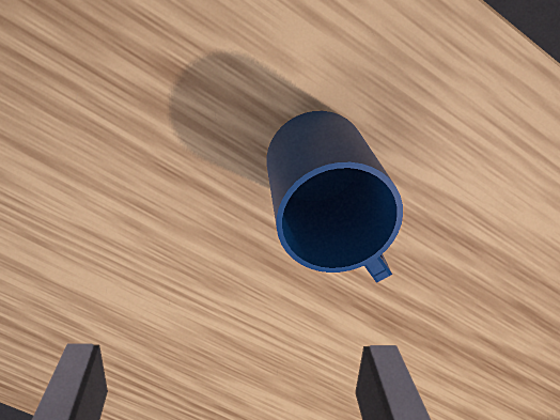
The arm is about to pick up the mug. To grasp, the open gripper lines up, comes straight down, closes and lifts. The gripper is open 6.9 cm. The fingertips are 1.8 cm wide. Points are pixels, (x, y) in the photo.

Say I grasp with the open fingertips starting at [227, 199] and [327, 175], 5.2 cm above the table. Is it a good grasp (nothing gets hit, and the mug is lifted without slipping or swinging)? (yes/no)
yes
